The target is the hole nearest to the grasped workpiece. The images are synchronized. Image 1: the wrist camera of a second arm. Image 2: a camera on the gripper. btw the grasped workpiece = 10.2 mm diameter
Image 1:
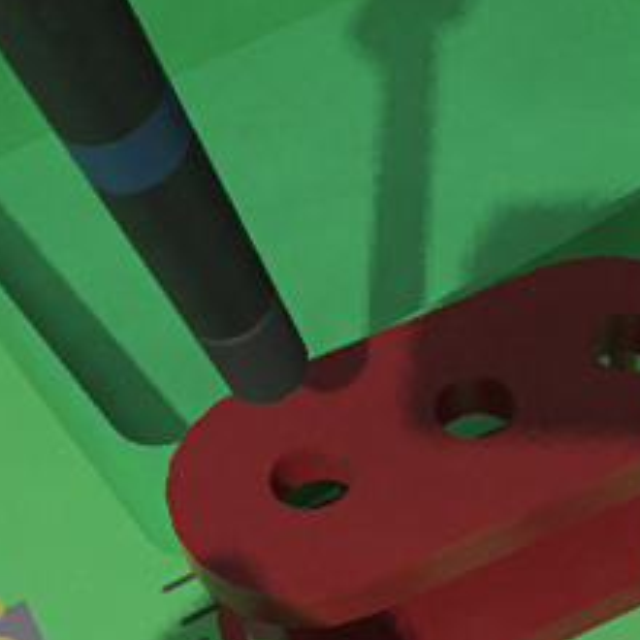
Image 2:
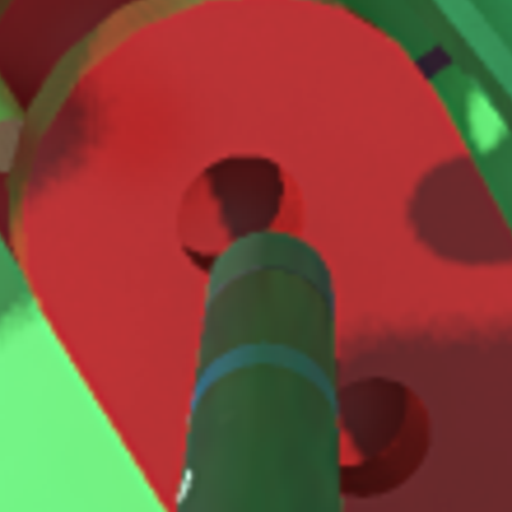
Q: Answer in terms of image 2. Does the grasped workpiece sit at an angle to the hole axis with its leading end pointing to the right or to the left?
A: right
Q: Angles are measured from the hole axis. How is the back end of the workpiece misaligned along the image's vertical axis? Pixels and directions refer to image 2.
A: Tilted up
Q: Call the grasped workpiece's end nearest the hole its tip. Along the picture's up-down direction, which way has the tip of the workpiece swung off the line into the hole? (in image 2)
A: Downward
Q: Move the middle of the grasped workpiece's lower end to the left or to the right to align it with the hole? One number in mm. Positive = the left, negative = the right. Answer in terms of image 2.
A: -3
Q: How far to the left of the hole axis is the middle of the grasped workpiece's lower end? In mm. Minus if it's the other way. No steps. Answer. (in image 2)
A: 3
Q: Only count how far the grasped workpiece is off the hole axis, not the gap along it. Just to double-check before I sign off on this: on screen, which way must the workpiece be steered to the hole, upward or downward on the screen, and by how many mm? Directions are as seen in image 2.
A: Downward, 1 mm
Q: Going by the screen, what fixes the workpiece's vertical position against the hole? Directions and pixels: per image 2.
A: Bring it lower
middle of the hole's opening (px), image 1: (311, 475)
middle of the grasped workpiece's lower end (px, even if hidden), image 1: (269, 369)
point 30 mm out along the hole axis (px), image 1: (271, 301)
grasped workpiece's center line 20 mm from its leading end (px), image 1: (207, 265)
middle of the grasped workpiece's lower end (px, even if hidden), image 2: (270, 289)
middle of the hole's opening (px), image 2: (241, 218)
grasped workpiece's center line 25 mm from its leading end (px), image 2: (266, 369)
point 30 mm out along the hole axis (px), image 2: (332, 330)
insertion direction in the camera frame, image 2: [-0.25, -0.29, 0.92]
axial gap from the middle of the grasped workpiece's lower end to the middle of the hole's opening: 23 mm
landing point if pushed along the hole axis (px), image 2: (206, 207)
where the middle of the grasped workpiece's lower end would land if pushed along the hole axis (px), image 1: (300, 494)
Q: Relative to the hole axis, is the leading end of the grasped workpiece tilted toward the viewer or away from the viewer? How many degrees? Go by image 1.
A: 13 degrees away
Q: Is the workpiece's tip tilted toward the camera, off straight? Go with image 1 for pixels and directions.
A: No.
